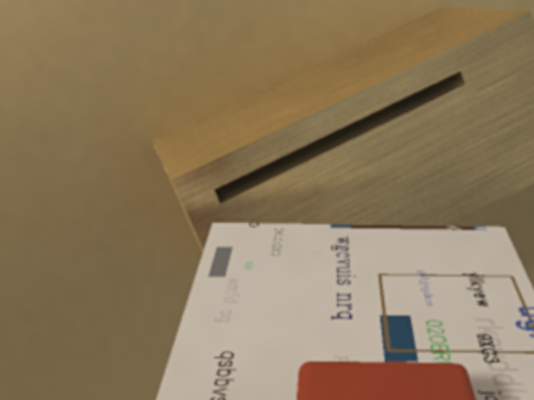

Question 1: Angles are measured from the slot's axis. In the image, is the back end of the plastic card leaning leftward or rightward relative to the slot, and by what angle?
Leftward, 17°

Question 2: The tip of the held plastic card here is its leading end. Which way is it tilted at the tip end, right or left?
right

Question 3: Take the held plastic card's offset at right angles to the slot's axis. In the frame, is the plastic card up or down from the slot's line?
It's down from the line in the frame.

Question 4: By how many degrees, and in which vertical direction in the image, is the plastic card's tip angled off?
9° up

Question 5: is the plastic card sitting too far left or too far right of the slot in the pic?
too far left

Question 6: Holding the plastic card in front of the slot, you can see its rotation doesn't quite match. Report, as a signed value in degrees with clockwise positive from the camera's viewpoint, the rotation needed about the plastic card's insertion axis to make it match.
-22 degrees

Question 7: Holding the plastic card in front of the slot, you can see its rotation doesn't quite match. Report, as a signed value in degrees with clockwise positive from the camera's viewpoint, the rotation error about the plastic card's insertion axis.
+22 degrees
